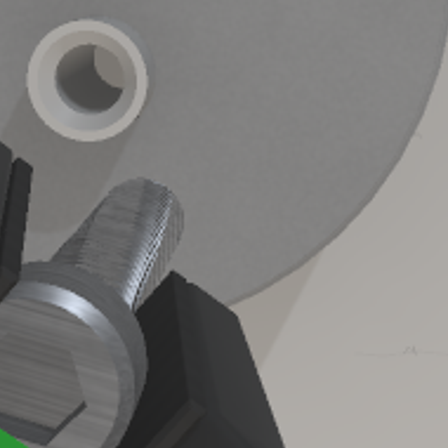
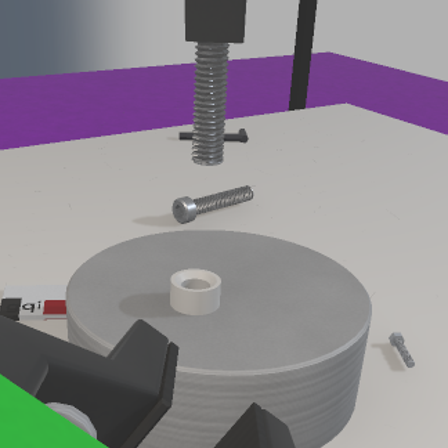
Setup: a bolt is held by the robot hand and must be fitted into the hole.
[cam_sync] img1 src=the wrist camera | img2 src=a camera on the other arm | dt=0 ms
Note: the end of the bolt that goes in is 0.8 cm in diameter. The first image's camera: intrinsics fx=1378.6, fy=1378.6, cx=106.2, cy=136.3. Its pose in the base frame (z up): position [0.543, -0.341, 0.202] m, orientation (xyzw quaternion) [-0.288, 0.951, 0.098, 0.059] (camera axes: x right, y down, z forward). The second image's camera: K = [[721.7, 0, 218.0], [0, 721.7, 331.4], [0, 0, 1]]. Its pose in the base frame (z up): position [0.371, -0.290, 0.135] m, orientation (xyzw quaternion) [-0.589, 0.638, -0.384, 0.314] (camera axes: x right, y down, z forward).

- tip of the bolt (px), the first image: [142, 219]
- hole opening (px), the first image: [86, 81]
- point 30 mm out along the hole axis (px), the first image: [31, 115]
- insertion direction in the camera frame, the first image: [0.17, -0.15, 0.97]
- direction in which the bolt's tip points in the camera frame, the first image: [0.17, -0.15, 0.97]
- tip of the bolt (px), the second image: [207, 161]
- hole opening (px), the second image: [195, 279]
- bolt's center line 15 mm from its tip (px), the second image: [210, 98]
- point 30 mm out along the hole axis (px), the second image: [199, 180]
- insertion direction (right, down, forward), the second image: [-0.05, 0.86, 0.51]
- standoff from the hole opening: 40 mm
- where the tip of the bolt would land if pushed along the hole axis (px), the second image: [200, 304]
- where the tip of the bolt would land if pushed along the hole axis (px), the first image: [189, 148]

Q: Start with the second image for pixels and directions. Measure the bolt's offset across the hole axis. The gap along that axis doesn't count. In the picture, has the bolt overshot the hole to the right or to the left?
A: It has overshot to the right.

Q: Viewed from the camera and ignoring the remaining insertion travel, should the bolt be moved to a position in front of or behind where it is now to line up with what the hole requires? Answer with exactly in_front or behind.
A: behind

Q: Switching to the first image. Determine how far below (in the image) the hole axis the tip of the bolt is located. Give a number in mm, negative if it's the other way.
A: 8

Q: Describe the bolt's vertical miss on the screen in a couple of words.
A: Too far down
